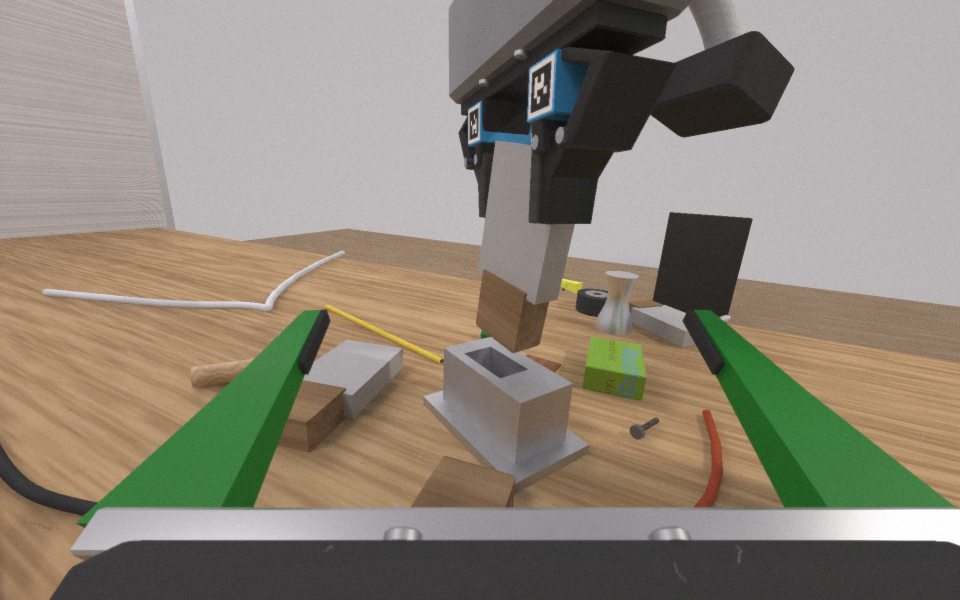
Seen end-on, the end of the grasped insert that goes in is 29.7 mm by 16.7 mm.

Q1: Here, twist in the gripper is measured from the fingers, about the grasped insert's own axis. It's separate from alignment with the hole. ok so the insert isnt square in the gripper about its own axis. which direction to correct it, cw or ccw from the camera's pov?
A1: cw
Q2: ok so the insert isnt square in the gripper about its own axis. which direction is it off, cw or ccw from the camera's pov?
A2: ccw
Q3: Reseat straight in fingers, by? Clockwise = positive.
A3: +17°
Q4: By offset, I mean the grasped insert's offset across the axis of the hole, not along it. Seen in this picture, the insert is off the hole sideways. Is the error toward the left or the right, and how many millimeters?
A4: Toward the right, 4.7 mm
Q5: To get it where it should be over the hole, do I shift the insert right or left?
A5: left
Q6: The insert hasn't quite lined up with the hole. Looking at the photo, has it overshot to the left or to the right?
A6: It has overshot to the right.
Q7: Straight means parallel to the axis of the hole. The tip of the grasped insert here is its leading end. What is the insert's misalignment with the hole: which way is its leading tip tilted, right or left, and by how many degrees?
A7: Left, 5 degrees
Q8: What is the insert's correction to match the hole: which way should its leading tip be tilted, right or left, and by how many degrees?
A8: Right, 5 degrees
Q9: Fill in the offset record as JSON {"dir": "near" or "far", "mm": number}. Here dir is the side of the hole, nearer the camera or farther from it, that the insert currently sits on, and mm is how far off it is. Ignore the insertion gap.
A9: {"dir": "far", "mm": 2.5}
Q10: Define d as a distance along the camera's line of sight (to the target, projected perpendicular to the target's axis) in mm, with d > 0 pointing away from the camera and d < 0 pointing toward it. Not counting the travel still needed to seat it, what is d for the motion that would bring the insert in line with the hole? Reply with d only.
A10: -2.5
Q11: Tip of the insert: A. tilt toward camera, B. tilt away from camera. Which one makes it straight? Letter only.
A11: A
